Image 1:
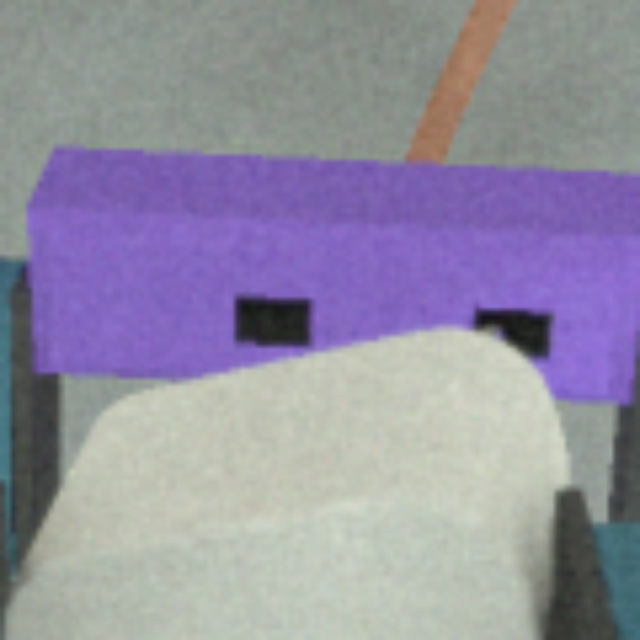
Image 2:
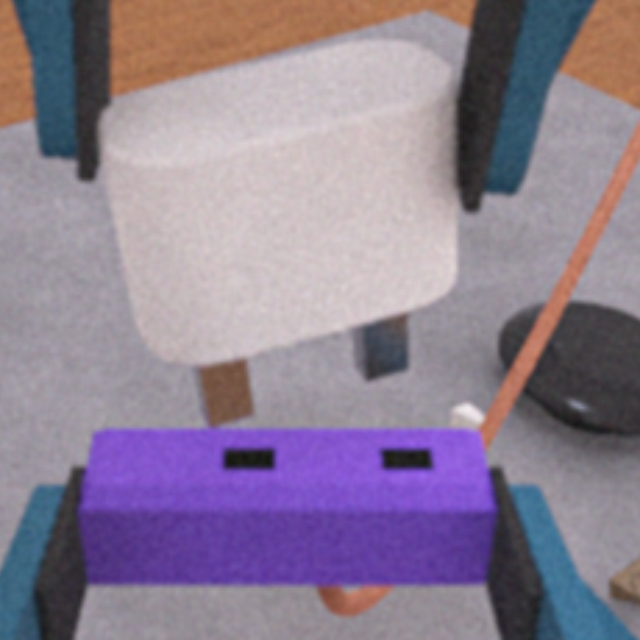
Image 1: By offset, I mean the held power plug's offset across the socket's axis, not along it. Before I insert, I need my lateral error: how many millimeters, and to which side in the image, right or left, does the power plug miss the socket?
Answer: 3.3 mm, left

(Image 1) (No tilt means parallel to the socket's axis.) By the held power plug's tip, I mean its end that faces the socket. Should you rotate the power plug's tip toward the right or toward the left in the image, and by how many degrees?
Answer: Toward the left, 5°

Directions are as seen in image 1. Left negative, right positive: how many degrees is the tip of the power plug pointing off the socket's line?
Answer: 5°

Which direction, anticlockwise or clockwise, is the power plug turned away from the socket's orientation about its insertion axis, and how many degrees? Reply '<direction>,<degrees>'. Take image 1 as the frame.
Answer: anticlockwise,19

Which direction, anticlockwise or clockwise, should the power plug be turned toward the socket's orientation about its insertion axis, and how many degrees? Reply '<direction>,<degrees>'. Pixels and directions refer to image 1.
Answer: clockwise,19

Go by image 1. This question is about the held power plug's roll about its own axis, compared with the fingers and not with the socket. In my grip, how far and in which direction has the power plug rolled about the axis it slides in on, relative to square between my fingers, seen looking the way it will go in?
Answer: 19° counterclockwise

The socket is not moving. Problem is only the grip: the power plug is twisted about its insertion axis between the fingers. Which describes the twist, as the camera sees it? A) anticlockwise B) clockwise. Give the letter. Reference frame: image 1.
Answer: A

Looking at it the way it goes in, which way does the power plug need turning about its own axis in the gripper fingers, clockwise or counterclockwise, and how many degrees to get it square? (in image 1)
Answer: 19° clockwise
